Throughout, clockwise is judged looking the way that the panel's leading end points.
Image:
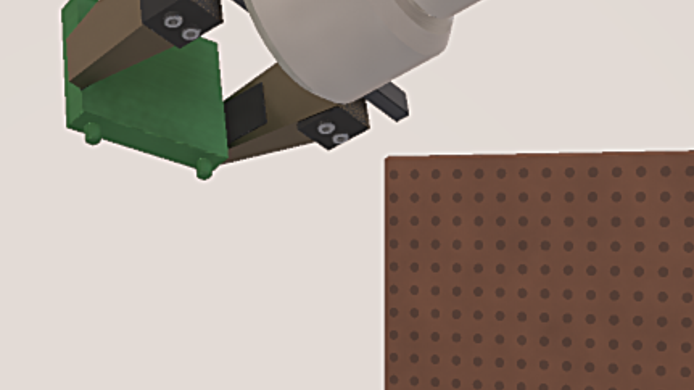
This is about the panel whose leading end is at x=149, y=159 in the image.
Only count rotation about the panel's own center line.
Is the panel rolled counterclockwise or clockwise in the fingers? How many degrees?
Clockwise, 17°
